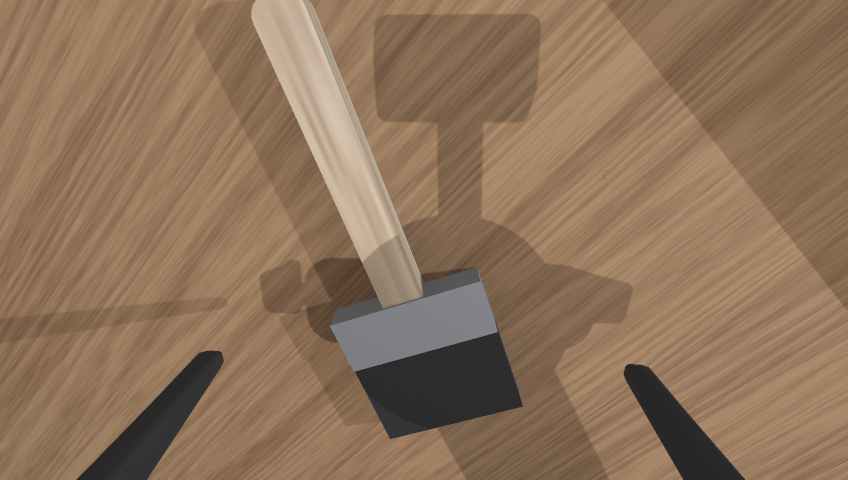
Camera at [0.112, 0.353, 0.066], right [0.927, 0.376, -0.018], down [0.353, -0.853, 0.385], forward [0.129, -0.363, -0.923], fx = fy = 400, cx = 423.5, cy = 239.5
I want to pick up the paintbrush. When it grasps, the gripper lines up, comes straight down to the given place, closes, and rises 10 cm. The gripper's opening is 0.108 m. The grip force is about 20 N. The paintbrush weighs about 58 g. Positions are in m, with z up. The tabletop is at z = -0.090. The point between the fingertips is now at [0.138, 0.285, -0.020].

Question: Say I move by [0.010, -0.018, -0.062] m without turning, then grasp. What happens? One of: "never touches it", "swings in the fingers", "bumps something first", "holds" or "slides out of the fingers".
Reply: holds
